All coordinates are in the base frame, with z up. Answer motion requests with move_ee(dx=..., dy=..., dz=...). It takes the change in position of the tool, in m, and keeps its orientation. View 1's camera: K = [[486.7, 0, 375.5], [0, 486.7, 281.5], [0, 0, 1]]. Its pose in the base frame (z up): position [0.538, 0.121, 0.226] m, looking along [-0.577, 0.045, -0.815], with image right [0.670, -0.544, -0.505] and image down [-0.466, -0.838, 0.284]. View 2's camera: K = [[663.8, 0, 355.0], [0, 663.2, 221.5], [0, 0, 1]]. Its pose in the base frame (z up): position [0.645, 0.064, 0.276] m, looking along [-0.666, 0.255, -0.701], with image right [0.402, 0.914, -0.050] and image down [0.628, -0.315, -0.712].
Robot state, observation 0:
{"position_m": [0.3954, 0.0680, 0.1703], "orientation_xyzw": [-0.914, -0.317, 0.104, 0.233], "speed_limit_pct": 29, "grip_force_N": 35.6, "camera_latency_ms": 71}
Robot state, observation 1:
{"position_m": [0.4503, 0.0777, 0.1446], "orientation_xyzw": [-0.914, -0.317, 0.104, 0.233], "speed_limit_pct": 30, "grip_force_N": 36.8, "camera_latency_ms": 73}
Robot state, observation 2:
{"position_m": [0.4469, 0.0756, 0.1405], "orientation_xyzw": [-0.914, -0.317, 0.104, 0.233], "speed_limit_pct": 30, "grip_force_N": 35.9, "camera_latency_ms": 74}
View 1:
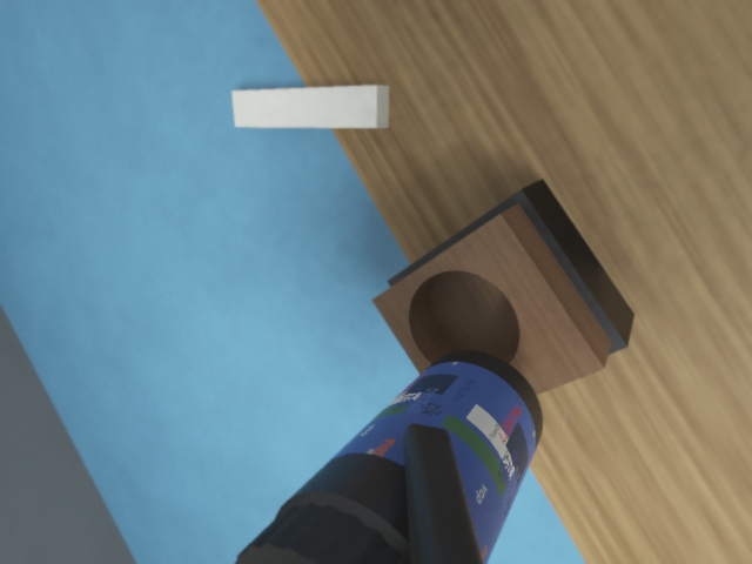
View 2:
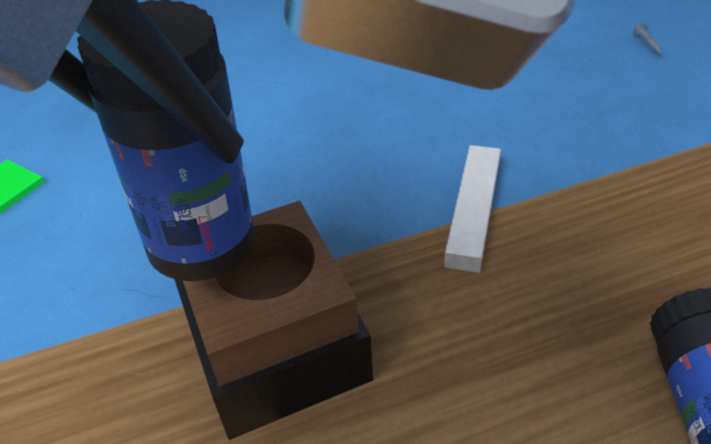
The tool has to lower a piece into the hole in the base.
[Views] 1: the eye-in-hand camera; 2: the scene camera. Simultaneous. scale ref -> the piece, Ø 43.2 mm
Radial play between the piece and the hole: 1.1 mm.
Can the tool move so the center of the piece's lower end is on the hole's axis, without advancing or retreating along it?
move_ee(dx=-0.0026, dy=0.0236, dz=0.0000)

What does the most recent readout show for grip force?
35.9 N

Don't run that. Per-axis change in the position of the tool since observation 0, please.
[0.0515, 0.0076, -0.0298]
